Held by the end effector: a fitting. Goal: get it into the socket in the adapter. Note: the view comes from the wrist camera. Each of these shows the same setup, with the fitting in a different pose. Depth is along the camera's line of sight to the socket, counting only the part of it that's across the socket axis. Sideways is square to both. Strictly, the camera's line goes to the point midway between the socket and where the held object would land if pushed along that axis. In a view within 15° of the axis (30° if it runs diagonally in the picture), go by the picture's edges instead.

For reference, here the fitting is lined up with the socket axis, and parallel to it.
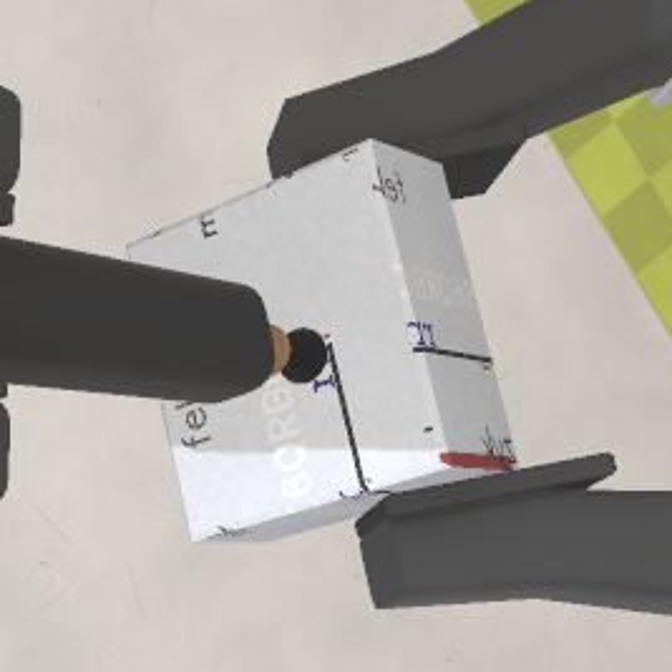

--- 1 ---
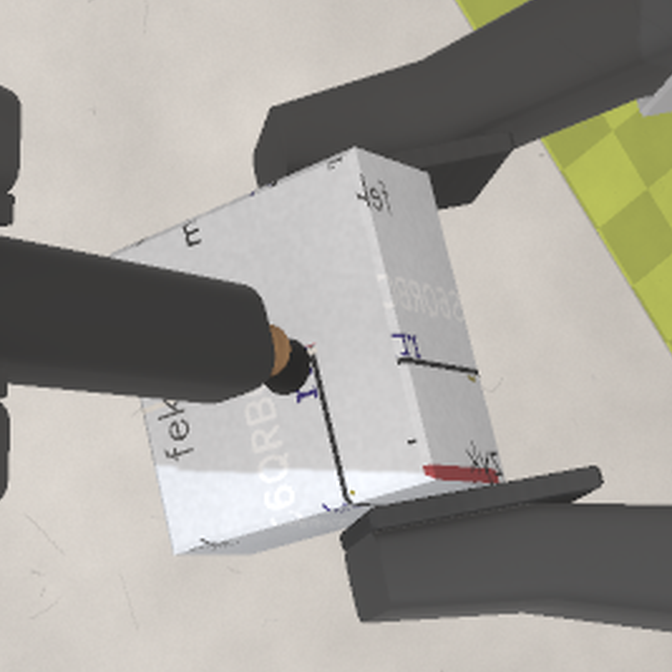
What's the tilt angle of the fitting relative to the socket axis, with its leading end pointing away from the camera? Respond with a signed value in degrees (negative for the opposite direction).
0.0
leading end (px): [267, 350]

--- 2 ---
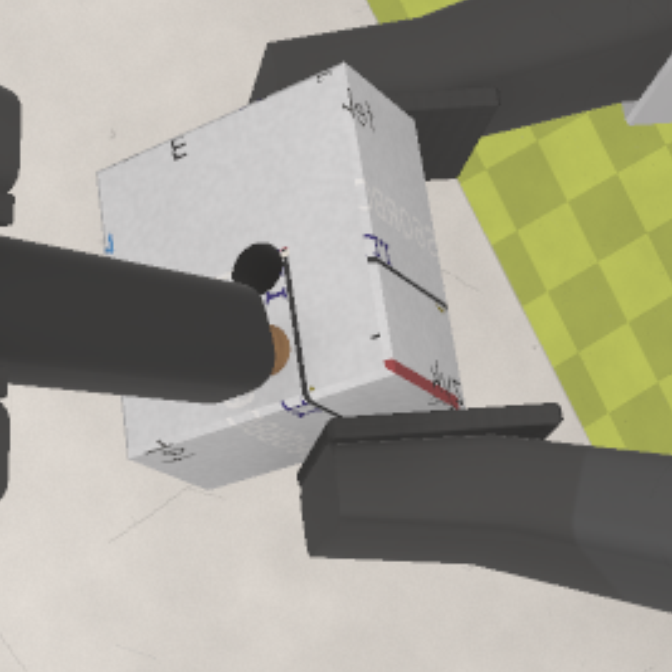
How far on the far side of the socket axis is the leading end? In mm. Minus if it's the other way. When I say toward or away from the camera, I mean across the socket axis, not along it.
-6.5
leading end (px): [267, 350]

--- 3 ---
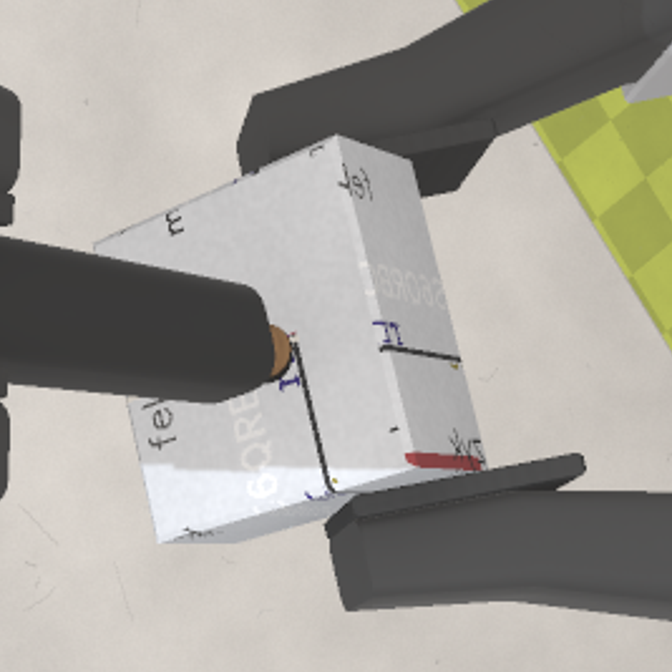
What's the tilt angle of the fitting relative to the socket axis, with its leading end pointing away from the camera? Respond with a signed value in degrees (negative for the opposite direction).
0.0
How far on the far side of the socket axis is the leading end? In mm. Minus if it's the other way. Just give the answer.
-1.3
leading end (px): [267, 350]

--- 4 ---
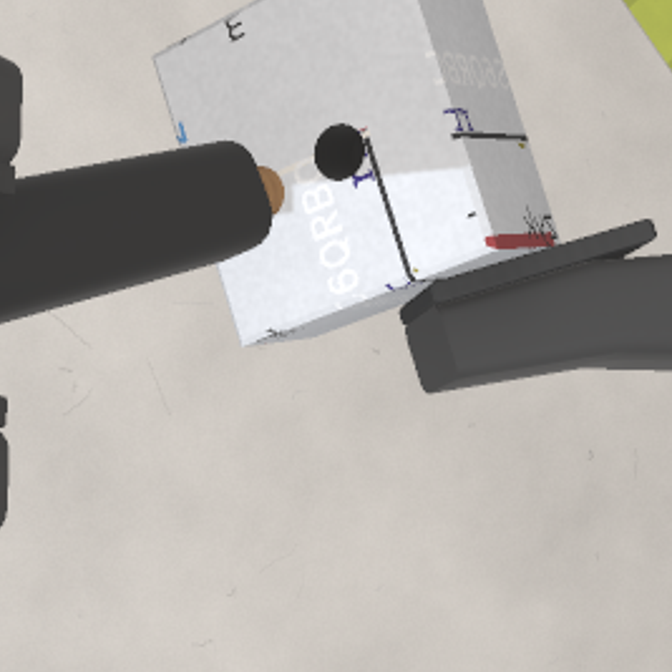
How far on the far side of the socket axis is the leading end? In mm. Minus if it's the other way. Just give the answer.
+1.3
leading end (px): [262, 192]
